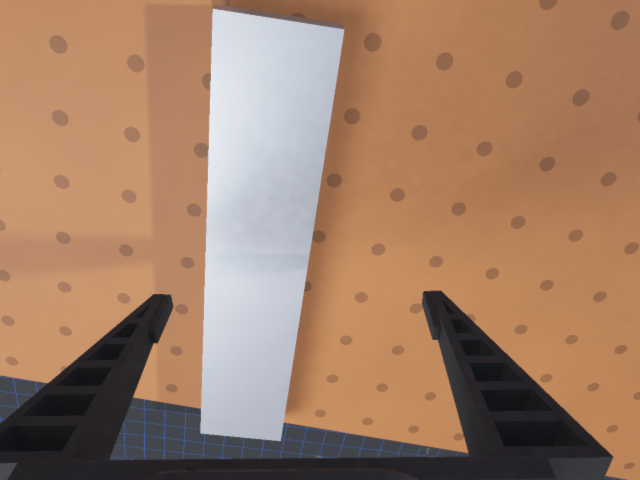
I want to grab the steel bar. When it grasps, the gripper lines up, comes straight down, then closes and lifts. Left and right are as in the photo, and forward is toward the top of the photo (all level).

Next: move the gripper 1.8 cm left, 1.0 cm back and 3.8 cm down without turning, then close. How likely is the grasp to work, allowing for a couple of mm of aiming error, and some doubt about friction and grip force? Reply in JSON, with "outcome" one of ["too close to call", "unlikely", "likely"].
{"outcome": "likely"}

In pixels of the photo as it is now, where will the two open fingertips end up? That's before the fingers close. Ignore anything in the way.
[157, 266] and [360, 263]
